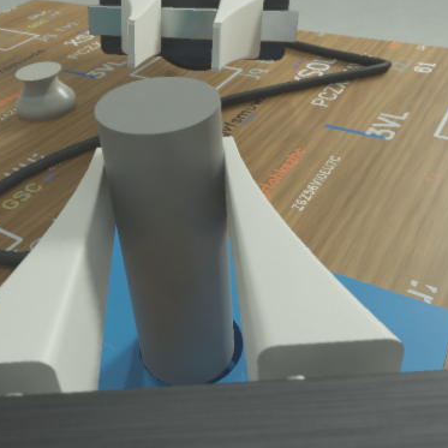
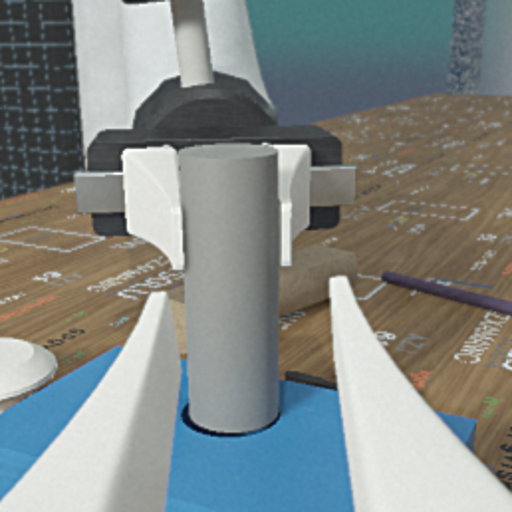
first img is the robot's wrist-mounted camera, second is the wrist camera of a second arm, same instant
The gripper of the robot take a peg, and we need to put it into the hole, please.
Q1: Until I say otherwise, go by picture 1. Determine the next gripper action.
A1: It's lined up and straight, so guide it straight in.
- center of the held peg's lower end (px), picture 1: (187, 345)
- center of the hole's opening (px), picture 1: (190, 342)
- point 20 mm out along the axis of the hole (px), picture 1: (184, 292)
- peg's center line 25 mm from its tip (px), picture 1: (179, 280)
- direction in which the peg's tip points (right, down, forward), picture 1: [0.10, 0.84, 0.53]
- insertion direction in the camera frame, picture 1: [0.10, 0.84, 0.53]
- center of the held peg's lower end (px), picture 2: (234, 410)
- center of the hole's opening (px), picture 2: (231, 412)
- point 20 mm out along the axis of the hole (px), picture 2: (229, 350)
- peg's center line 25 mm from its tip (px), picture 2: (232, 332)
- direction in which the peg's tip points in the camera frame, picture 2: [0.01, 0.94, 0.35]
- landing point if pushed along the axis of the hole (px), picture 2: (234, 411)
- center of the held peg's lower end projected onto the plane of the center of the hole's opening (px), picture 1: (187, 345)

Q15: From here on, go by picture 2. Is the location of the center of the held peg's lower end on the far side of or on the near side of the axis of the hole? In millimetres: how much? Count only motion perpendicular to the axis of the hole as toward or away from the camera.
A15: far side, 1.0 mm
